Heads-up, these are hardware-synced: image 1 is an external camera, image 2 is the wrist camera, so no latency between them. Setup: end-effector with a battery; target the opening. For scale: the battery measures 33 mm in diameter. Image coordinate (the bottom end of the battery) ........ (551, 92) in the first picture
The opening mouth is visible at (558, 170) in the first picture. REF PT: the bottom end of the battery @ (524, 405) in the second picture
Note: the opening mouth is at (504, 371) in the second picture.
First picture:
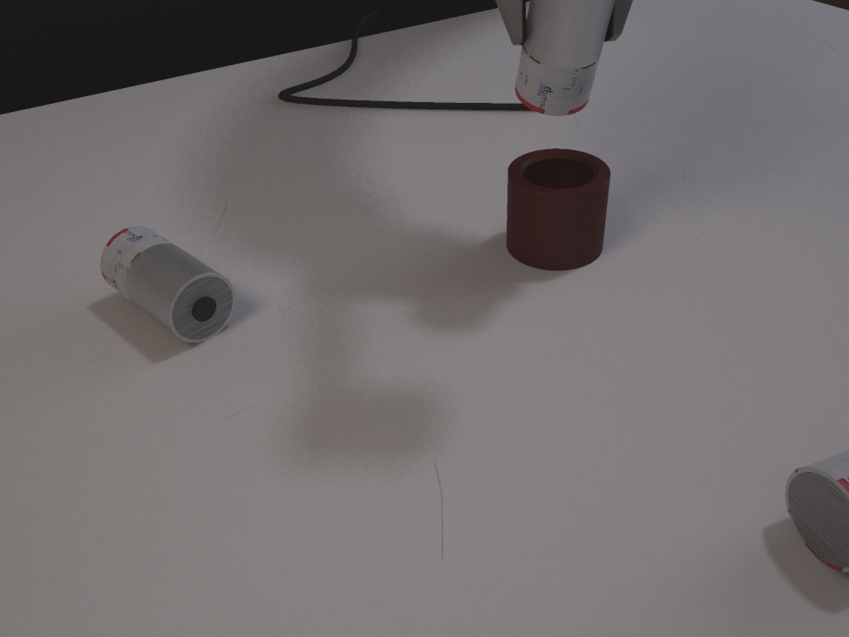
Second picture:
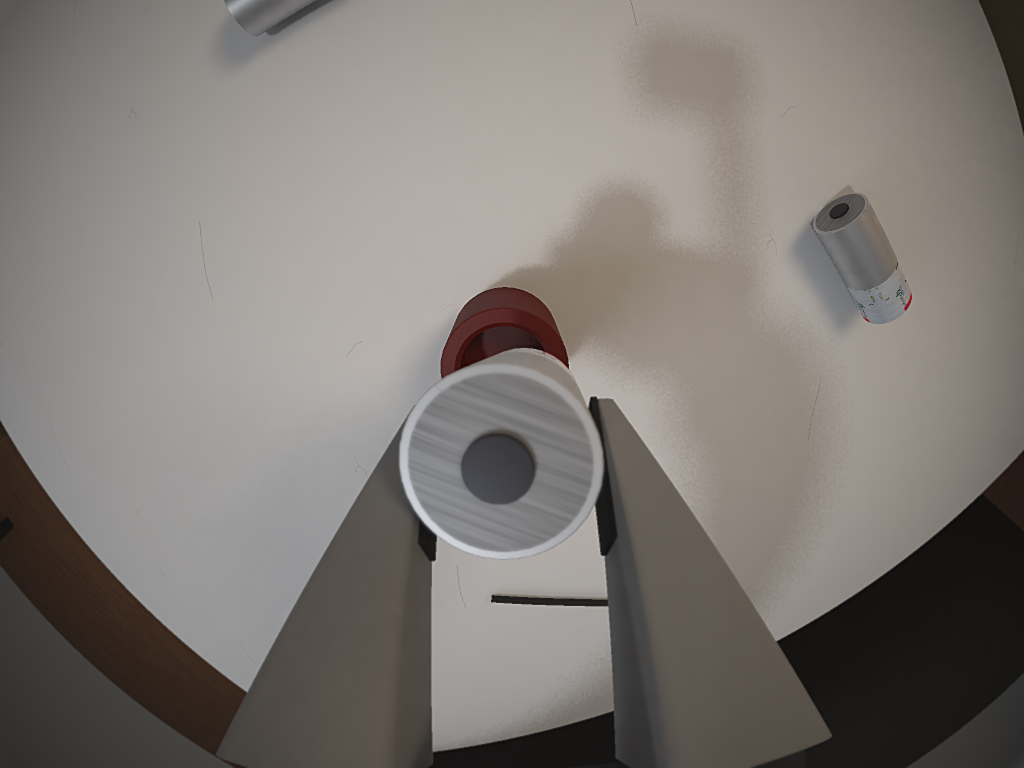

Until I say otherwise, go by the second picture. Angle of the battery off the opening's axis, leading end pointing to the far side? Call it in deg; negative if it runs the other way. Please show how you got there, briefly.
If it were straight, the battery would be seen about 25° from end-on
It's seen about 10° from end-on
Its tail end leans 25 - 10 = 15° to the near side, so its leading end points to the far side
Final answer: 15
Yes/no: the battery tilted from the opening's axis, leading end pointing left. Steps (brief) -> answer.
Leading end at (524, 405)
50 mm back along its center line: (505, 450)
If it were straight, that would be at (533, 515)
The difference has a component of 25.5 px left
At about 5.4 px/mm, that's 25.5 / 5.4 = 4.7 mm
Its tail end leans asin(4.7 / 50) = 5° that way, so its leading end points right
Final answer: no
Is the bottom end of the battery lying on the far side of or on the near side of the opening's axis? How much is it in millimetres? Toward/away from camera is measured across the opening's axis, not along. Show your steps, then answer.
The second picture: leading end at (524, 405), opening at (504, 371)
The first picture: leading end at (551, 92), opening at (558, 170)
Let g be the gap along the axis, d the offset away from the second picture's camera, and s the offset to the right in the second picture
s ≈ 6.0 mm
In the second picture it looks 9.8 mm out along the axis: 0.36 g + 0.93 d - 0.05 s = 9.8
In the first picture it looks 33.6 mm out along the axis: 0.9 g + 0.44 d - 0.07 s = 33.6
Solving: g = 40.1 mm, d = -4.7 mm
Final answer: near side, 4.7 mm
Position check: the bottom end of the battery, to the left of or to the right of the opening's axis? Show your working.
Leading end at (524, 405), opening at (504, 371)
Gap along the axis ≈ 40.4 mm
Pushed straight in, it lands at (520, 358)
Its miss has a component of 16.2 px right
Scale that way ≈ 2.69 px/mm
Offset = 16.2 / 2.69 = 6.0 mm
Final answer: right
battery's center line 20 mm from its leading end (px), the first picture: (560, 53)
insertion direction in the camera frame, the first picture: [0.04, 0.80, 0.60]
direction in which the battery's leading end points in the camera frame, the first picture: [-0.06, 0.60, 0.79]
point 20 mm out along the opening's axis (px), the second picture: (504, 392)
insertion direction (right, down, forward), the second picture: [-0.01, -0.38, 0.92]
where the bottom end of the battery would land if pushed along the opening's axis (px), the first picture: (547, 175)
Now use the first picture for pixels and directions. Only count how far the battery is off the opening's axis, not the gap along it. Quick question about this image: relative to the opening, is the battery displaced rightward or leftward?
It's displaced leftward.
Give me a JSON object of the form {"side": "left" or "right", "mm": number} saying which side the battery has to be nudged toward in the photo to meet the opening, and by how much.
{"side": "right", "mm": 5.2}
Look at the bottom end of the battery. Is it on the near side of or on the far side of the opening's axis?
near side
